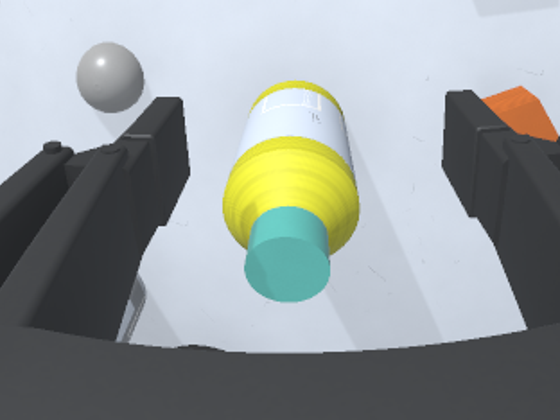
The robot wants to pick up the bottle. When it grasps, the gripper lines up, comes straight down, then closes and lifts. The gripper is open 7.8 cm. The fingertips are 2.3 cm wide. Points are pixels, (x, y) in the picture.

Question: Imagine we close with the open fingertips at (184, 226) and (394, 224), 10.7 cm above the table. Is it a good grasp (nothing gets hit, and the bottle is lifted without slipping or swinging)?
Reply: Yes
